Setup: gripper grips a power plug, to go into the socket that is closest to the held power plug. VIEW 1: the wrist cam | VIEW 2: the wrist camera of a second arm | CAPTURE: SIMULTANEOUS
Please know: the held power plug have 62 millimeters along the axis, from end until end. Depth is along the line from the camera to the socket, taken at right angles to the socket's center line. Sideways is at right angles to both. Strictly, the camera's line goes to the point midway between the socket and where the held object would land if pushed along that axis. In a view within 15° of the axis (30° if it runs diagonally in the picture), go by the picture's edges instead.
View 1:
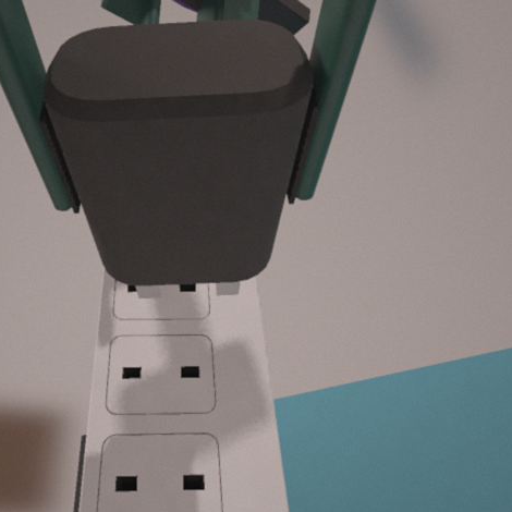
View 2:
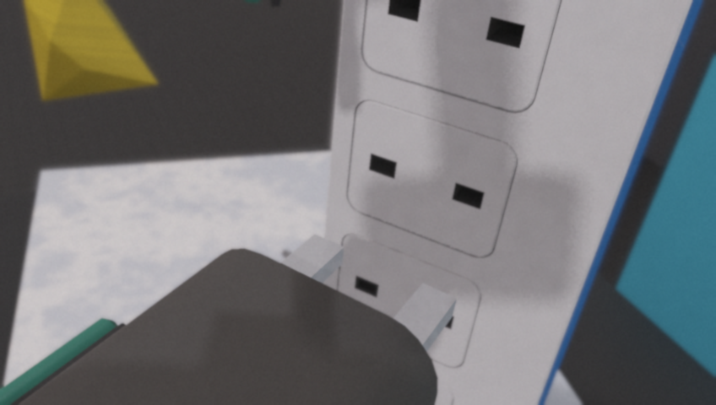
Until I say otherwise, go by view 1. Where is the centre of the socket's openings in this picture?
x=161, y=372

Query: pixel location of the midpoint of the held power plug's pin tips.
x=188, y=291

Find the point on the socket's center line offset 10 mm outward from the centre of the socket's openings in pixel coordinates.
x=160, y=361

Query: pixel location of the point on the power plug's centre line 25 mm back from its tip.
x=185, y=230

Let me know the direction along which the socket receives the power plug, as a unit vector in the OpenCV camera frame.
[-0.02, 0.49, 0.87]

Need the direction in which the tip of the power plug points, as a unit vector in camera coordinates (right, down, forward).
[0.04, 0.49, 0.87]

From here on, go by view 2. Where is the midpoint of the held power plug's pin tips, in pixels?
x=382, y=271

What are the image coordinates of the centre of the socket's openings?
x=424, y=180

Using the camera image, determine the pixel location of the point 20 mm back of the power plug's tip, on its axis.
x=318, y=339

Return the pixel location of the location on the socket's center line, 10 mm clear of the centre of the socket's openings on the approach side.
x=406, y=200

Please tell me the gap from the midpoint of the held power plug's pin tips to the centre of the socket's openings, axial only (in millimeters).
43.2

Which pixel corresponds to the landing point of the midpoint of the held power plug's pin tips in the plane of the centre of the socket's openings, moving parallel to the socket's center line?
x=466, y=167

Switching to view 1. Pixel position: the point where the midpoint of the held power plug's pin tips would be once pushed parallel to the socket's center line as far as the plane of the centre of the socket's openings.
x=185, y=355

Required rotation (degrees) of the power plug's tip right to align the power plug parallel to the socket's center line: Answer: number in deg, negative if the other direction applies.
-3

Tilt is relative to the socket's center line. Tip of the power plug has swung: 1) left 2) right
2

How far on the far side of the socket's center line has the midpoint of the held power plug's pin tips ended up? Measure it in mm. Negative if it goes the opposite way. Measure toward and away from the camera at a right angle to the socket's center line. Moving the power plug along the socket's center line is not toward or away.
6.9

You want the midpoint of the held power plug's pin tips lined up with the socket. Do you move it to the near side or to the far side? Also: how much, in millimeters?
6.9 mm to the near side

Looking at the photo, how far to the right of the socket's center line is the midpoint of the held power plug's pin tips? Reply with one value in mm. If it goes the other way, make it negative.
9.3

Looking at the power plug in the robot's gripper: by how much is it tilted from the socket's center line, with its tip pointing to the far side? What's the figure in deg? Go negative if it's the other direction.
0

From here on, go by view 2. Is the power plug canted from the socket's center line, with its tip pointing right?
Yes

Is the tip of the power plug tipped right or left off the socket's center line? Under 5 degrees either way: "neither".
neither
